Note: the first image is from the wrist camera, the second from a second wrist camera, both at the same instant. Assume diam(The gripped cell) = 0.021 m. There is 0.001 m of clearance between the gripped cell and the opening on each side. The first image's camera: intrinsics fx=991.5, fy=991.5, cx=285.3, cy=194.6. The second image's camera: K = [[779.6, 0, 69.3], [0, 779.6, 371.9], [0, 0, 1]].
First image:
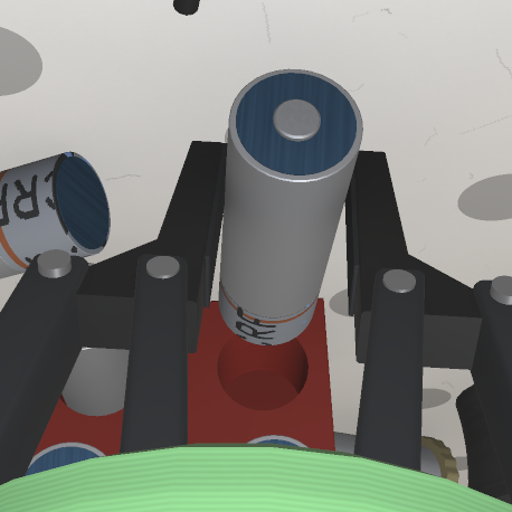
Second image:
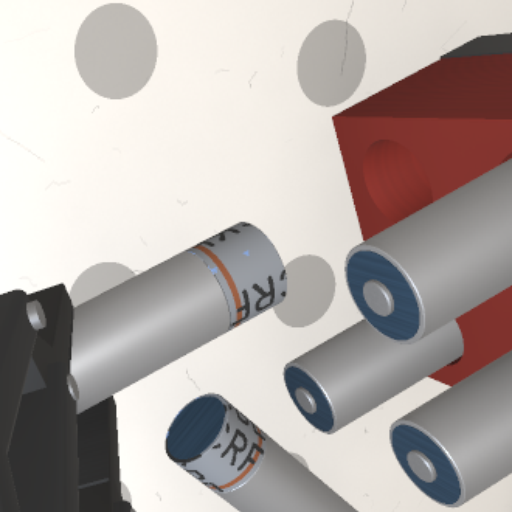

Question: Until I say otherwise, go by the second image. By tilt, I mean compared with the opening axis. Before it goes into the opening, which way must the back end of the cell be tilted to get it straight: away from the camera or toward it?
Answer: The back end must be tilted 3.3° away from the camera.
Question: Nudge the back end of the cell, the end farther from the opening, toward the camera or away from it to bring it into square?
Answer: Away from it
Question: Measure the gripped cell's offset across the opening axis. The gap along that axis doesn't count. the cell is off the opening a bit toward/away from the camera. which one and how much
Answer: toward, 0.9 mm
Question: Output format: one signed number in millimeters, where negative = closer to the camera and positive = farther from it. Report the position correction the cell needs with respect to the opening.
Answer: 0.9
